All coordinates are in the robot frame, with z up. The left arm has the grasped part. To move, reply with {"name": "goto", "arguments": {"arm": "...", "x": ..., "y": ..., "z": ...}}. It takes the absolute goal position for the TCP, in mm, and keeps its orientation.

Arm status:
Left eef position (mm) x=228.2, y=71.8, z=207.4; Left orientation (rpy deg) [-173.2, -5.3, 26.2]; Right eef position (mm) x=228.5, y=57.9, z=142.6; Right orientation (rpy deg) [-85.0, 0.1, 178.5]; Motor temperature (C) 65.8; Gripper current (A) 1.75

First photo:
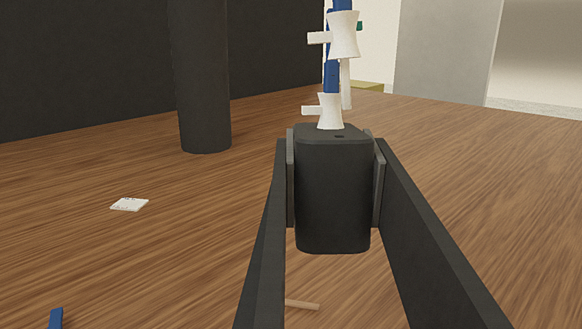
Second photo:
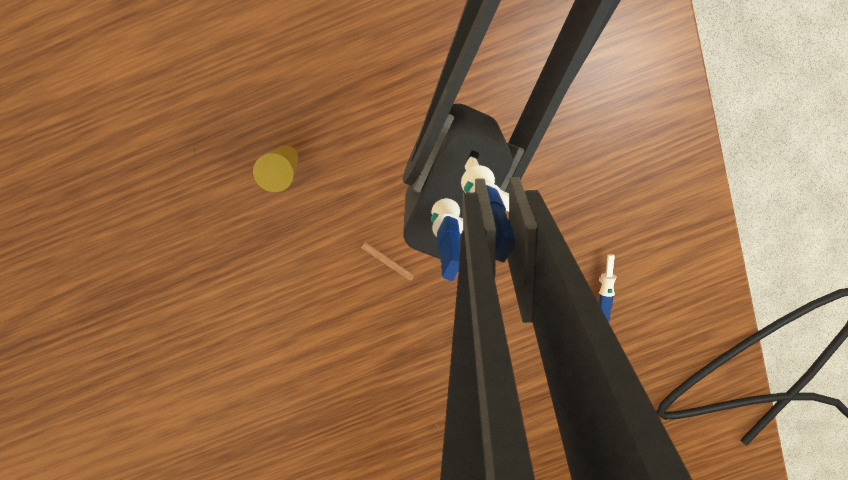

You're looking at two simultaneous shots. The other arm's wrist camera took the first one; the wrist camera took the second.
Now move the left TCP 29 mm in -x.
{"name": "goto", "arguments": {"arm": "left", "x": 199.2, "y": 71.8, "z": 207.4}}
